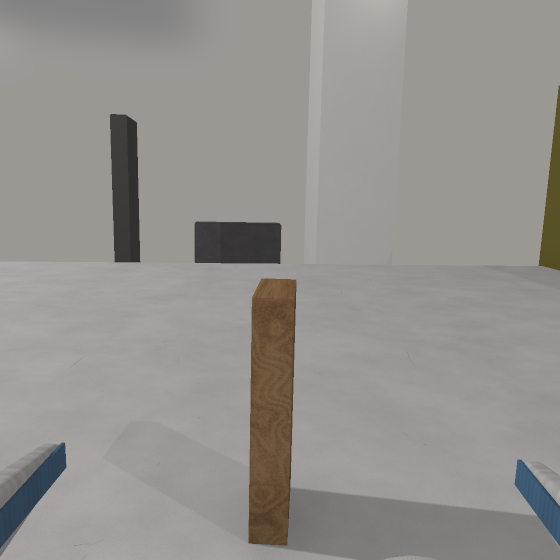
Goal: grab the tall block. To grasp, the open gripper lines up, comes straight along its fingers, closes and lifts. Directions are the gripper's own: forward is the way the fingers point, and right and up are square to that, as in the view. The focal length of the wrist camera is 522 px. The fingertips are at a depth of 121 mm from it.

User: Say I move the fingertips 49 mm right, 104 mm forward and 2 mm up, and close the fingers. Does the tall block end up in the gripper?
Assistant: No
